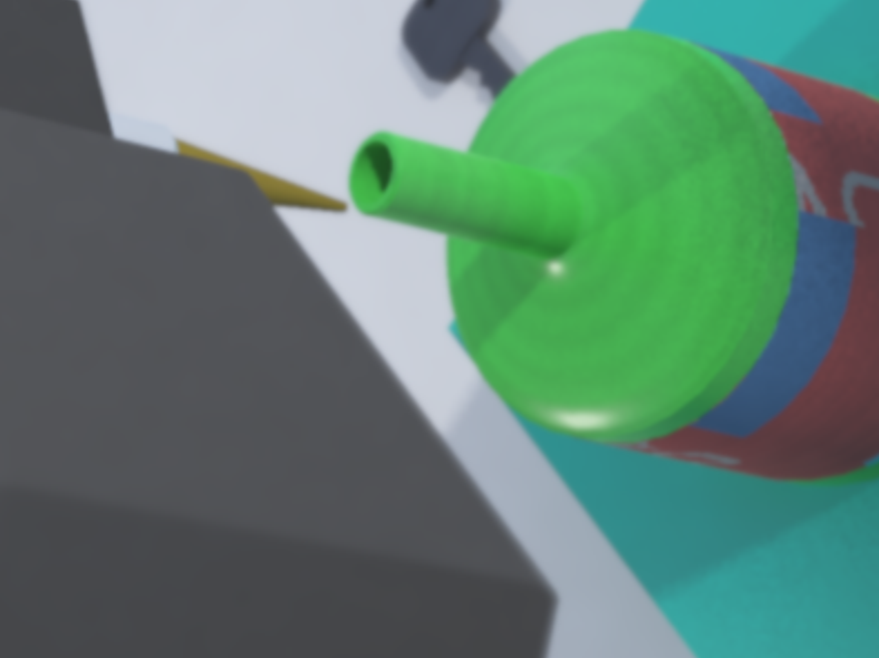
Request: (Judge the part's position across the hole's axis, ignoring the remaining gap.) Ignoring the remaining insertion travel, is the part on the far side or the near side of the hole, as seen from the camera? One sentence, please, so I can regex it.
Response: It is on the far side.
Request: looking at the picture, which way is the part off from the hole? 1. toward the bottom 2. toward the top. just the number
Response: 1
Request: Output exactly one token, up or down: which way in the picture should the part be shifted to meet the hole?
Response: up
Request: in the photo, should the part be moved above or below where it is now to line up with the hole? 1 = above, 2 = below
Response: 1
